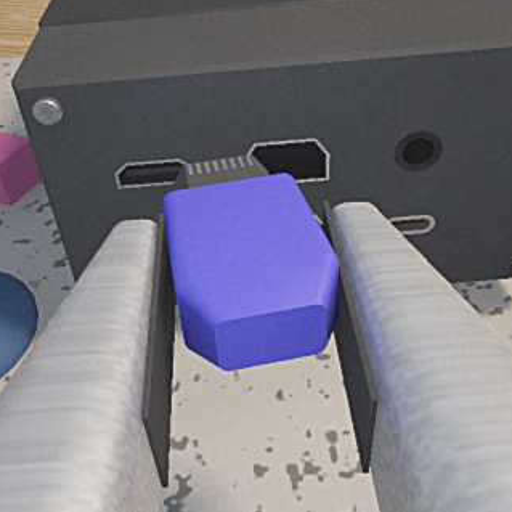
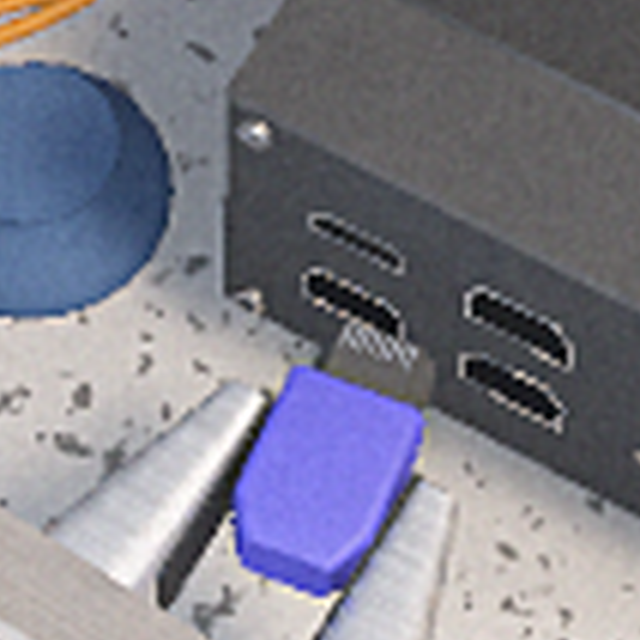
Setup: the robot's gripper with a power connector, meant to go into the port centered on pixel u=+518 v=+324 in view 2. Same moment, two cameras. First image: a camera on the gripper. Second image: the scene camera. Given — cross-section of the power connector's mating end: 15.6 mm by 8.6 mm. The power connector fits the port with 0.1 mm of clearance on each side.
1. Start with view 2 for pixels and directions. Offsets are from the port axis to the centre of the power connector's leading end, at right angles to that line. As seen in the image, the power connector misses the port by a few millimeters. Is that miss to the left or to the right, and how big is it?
To the left, 13.9 mm
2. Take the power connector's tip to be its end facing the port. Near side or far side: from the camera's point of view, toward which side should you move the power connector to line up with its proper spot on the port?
Far side
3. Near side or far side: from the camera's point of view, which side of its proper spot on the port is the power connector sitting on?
Near side
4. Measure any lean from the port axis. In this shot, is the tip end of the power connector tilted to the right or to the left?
It's tilted to the left.
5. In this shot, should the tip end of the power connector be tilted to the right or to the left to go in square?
It should be tilted to the right.
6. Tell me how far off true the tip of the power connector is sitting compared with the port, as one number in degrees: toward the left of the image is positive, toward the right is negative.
7°
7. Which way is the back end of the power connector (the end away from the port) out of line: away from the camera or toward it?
Toward it
